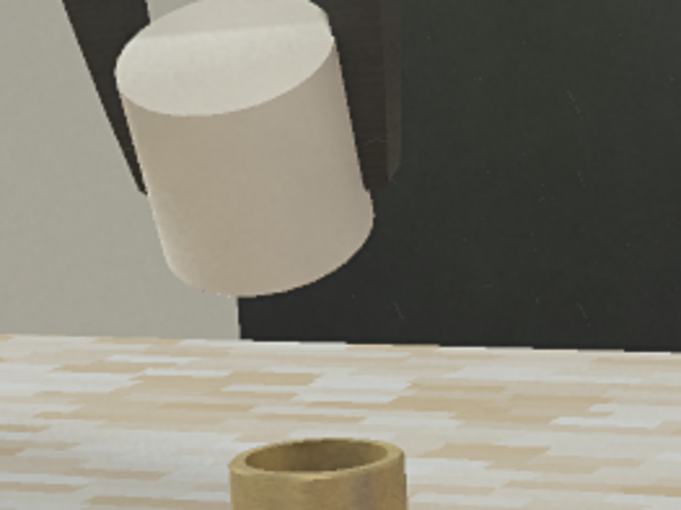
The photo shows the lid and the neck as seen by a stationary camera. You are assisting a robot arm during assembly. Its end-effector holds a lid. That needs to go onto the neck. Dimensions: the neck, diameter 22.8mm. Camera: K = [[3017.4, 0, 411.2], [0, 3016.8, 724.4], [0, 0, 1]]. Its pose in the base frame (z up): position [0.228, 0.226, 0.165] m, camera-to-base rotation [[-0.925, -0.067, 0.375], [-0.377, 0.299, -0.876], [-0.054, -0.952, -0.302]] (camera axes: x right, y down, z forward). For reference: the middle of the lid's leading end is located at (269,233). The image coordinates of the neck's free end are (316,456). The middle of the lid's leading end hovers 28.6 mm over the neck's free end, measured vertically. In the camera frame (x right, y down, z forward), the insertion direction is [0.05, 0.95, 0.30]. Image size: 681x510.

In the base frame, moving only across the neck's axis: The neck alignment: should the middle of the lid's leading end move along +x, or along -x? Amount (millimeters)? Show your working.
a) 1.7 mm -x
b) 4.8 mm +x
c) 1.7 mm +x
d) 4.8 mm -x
Move right ≈ 4.1 mm, along [-0.91, -0.42, 0.00]
Move to the far side ≈ -2.6 mm, along [0.42, -0.91, 0.00]
x: 4.1 × -0.91 + -2.6 × 0.42 = -4.8 mm
So: d
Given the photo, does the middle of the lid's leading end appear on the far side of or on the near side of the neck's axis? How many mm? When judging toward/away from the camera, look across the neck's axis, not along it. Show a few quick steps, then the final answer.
Lower end at (269,233), neck at (316,456)
Gap along the axis ≈ 28.6 mm
Pushed straight on, it lands at (284,454)
Its miss has a component of 4.3 px to the far side
Scale that way ≈ 1.66 px/mm
Offset = 4.3 / 1.66 = 2.6 mm
So: 2.6 mm to the far side
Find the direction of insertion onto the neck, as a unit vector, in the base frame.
[0.00, 0.00, -1.00]
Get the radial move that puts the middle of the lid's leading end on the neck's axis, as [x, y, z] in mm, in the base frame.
[-4.8, 0.6, 0.0]
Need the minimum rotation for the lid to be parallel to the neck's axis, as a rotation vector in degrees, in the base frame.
[27, 3, 0]
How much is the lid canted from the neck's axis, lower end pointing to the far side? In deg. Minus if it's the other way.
26
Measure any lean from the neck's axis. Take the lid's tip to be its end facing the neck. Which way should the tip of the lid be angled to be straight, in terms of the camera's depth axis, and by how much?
Toward the camera, 26°
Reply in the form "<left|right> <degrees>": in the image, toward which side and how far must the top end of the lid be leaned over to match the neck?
right 8
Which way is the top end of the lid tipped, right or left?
It's tipped left.
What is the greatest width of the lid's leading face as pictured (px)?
212
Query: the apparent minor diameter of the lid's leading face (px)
119
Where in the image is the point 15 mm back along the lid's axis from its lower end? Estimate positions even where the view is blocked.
(244,133)
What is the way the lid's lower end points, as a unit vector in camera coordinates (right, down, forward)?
[0.17, 0.71, 0.68]
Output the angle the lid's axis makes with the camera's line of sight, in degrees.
56
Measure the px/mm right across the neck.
7.8
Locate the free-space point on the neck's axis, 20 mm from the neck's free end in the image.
(306,301)
